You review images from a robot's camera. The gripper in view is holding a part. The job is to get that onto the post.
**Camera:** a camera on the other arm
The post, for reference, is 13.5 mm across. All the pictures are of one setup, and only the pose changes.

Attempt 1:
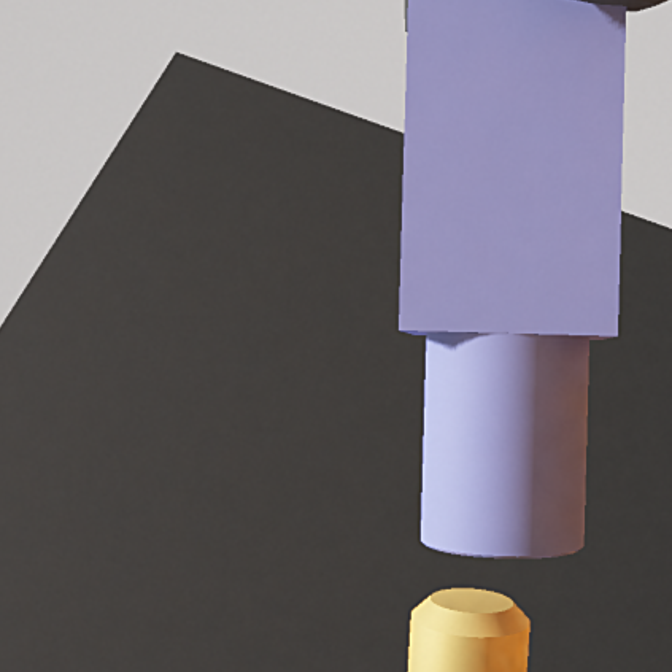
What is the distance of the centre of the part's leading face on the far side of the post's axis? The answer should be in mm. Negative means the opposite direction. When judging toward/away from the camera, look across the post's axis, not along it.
1

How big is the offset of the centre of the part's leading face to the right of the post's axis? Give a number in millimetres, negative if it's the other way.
3

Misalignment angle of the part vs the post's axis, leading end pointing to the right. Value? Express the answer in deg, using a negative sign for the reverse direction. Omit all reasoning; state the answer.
2

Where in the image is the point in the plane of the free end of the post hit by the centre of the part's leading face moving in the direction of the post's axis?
[498, 598]

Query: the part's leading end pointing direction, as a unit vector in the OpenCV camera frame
[-0.03, 1.00, -0.01]

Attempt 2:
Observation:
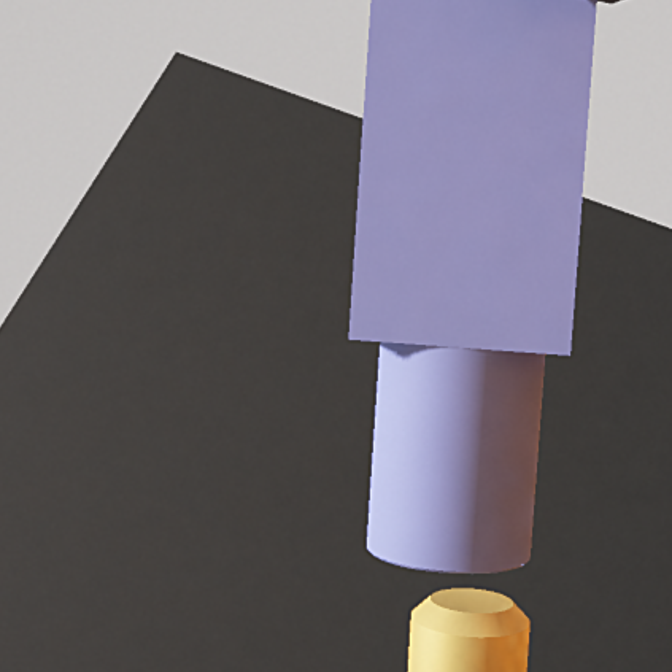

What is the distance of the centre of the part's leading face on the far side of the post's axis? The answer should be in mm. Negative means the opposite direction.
1

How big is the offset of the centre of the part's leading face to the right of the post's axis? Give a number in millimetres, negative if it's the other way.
-3

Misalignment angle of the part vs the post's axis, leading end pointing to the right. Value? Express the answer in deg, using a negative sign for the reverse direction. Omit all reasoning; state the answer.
0

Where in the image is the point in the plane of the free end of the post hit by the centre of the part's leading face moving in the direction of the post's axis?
[445, 596]

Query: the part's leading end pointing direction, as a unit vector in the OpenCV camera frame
[-0.07, 1.00, 0.05]

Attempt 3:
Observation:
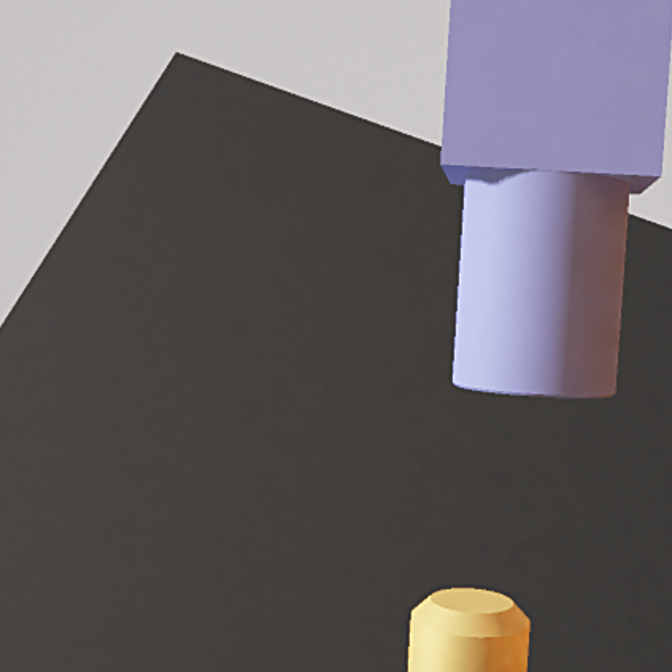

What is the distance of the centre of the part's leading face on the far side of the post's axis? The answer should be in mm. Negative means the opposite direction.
3

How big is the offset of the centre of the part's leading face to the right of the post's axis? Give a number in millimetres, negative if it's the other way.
5

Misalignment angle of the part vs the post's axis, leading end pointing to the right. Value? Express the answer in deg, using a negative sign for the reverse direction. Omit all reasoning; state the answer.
0

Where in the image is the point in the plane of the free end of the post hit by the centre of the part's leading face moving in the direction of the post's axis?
[519, 596]

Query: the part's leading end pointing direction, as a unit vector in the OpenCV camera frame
[-0.06, 1.00, 0.05]

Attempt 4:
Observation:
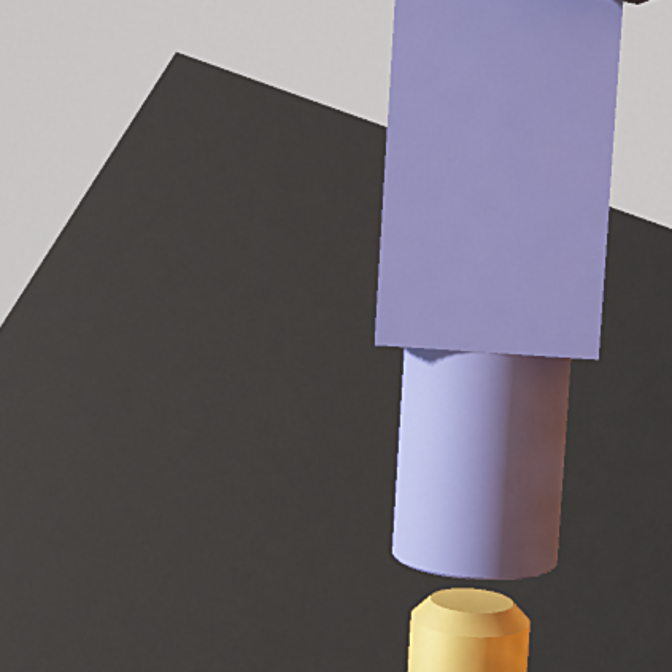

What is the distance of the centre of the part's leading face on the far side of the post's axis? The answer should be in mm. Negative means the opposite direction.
0

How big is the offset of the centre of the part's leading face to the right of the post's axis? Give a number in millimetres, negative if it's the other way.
0

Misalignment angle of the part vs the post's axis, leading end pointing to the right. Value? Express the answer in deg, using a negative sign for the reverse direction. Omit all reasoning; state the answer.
0

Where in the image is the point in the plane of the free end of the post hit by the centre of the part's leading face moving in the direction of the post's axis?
[471, 600]

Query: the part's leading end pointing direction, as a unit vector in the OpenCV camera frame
[-0.06, 1.00, 0.05]

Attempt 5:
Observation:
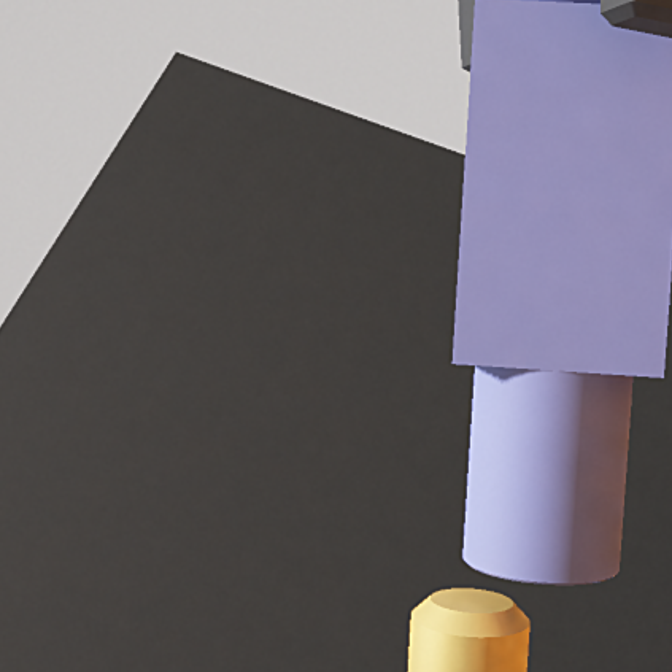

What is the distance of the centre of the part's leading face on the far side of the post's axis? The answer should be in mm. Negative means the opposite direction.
7

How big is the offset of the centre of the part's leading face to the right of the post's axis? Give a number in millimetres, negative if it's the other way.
8

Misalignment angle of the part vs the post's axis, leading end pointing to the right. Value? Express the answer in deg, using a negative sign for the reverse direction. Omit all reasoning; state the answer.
0

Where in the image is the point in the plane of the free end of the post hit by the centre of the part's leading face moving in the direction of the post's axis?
[538, 588]

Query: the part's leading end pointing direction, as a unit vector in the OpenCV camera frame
[-0.06, 1.00, 0.05]

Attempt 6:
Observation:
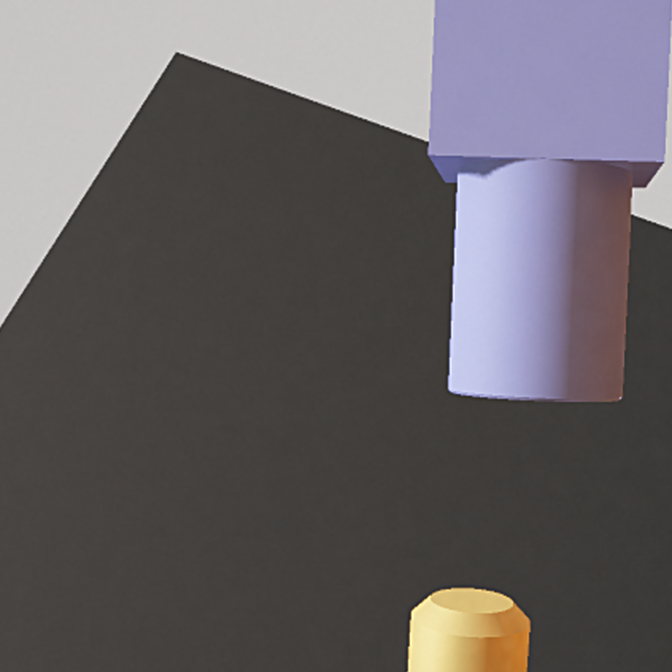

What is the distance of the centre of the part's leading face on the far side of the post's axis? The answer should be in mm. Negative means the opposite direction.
-5

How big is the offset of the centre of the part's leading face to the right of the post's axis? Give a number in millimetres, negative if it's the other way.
5

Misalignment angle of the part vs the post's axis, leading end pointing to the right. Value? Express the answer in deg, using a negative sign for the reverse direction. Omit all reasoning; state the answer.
1

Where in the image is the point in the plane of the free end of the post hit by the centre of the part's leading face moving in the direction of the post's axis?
[520, 616]

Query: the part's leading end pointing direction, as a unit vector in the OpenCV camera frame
[-0.04, 1.00, 0.02]
